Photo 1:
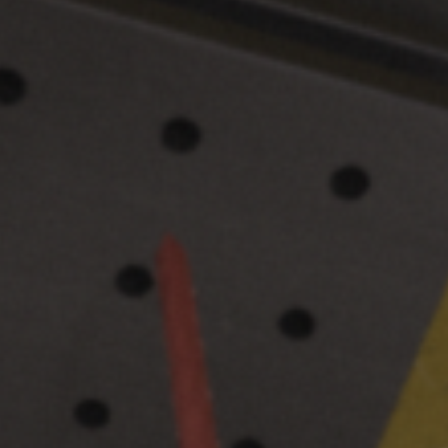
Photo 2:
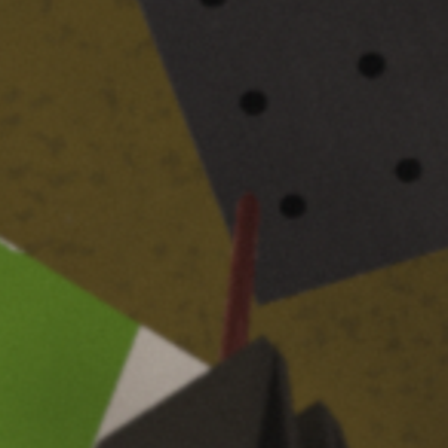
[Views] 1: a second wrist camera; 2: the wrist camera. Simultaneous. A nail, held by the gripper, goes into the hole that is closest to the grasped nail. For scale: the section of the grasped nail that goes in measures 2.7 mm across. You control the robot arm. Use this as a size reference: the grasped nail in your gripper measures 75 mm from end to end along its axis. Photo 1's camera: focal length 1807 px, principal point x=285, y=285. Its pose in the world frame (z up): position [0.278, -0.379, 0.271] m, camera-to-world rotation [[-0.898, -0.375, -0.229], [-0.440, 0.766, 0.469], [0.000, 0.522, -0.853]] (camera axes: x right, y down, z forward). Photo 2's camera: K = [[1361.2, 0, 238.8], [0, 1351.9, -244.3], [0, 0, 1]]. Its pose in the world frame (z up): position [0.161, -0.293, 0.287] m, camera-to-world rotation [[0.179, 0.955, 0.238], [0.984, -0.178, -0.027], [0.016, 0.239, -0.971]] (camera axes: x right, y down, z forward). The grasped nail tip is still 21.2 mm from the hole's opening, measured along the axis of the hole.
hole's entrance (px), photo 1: x=180, y=135
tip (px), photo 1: x=167, y=234
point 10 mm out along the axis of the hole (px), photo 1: x=175, y=185
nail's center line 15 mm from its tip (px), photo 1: x=181, y=329
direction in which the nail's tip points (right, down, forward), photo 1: [-0.13, -0.52, 0.84]
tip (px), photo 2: x=250, y=191
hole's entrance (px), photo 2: x=253, y=102
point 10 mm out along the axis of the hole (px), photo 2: x=255, y=140
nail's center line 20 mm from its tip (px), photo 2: x=241, y=275
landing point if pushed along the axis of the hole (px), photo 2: x=246, y=107
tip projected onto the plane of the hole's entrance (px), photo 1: x=180, y=123
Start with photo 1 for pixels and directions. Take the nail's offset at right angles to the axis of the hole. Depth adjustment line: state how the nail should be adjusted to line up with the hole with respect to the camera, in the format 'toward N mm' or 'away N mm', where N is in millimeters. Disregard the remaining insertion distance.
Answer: away 1.2 mm
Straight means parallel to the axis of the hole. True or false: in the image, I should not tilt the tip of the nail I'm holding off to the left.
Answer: True
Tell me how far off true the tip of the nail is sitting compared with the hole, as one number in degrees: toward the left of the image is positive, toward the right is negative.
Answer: 7°
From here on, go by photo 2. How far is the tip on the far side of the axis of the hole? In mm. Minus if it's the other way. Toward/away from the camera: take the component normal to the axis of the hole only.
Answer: 0.7
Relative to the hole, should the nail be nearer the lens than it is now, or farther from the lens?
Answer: Nearer
